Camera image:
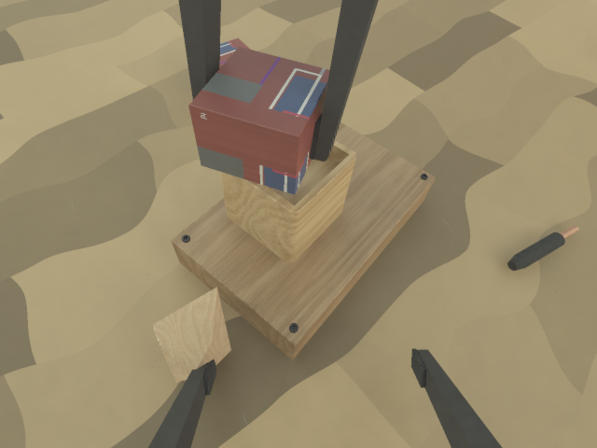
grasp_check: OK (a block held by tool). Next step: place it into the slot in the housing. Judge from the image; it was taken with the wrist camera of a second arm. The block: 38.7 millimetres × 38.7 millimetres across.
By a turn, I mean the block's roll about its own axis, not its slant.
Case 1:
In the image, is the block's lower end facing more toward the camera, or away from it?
Away
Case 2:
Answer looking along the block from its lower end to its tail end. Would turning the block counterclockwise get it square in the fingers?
No
